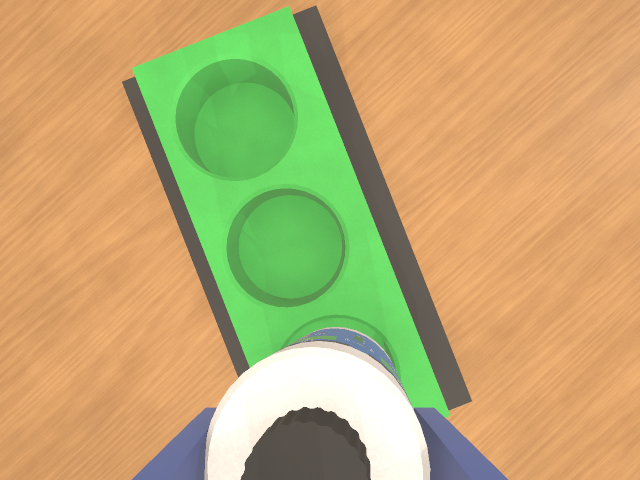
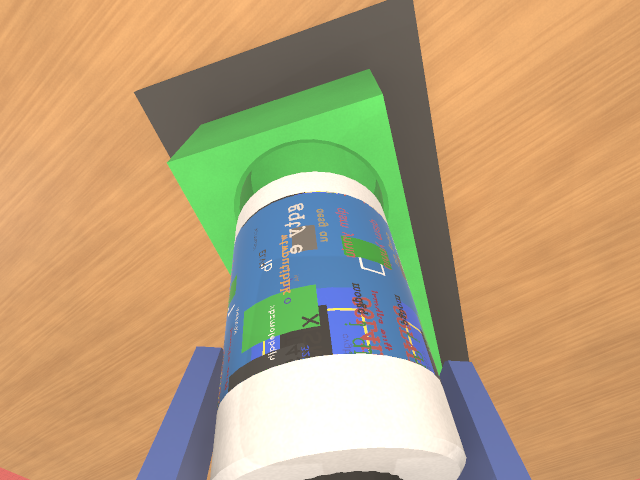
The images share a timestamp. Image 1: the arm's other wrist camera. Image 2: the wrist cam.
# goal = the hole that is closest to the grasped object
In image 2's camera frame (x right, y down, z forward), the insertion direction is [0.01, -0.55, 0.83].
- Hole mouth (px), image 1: (337, 378)
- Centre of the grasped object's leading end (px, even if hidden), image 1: (337, 389)
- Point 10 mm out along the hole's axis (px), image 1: (337, 386)
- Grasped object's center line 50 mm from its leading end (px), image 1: (327, 420)
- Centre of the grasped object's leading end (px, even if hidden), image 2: (311, 231)
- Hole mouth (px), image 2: (311, 214)
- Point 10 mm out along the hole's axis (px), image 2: (310, 226)
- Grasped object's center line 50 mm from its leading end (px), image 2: (323, 340)
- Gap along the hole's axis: 13.7 mm
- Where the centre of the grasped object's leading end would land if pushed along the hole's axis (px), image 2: (312, 214)
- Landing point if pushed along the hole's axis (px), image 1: (336, 378)
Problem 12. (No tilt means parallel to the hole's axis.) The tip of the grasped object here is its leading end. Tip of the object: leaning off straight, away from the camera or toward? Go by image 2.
Toward
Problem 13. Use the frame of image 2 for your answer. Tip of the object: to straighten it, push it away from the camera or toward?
Away
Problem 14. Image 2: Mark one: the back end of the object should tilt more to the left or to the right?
left
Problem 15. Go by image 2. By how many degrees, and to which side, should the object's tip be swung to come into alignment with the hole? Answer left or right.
7 degrees, right
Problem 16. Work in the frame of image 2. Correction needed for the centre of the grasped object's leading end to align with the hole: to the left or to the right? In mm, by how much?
Left, 0.5 mm
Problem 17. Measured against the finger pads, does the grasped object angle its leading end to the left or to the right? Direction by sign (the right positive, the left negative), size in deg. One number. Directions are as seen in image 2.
-7
